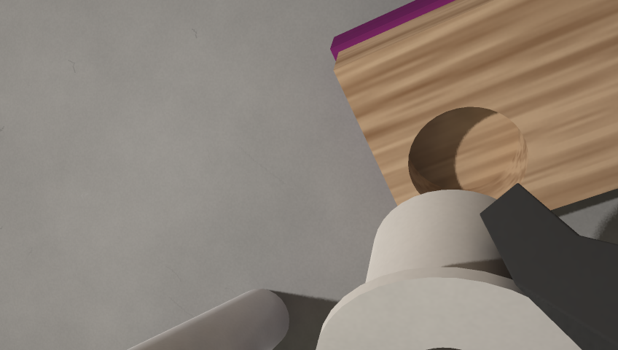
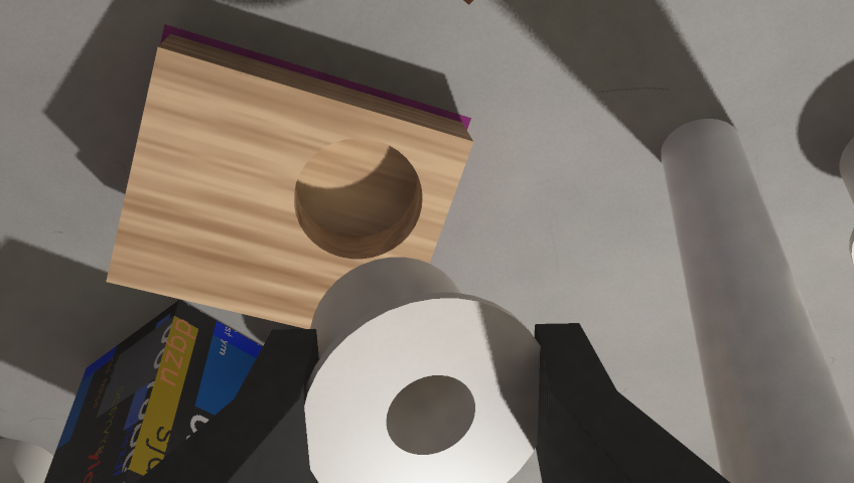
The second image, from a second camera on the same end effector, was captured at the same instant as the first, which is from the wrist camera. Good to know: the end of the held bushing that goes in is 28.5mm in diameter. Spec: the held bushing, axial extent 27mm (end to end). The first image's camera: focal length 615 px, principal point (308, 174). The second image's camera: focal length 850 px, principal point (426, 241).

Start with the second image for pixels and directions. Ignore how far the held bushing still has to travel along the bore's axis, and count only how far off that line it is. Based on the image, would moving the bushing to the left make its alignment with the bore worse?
No
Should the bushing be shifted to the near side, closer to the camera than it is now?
Yes
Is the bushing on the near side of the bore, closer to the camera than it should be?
No
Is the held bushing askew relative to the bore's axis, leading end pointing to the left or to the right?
left
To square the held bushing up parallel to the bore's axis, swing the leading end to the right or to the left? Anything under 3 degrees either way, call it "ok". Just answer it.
right
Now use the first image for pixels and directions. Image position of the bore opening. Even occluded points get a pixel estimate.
(467, 162)
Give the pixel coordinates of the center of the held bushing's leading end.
(454, 257)
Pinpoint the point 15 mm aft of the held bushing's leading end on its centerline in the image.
(451, 318)
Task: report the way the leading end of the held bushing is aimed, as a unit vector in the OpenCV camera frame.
[0.22, -0.53, 0.82]
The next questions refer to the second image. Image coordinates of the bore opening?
(358, 200)
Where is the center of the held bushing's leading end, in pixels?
(390, 331)
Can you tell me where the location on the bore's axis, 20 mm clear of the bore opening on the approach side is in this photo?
(362, 234)
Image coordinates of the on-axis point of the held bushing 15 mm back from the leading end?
(410, 373)
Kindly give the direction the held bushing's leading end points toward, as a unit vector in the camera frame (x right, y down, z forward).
[-0.26, -0.36, 0.89]
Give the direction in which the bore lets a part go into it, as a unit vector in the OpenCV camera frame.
[-0.12, -0.39, 0.92]
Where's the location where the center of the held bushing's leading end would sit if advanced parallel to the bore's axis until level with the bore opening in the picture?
(374, 231)
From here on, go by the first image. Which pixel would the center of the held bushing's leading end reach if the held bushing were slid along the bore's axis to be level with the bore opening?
(436, 149)
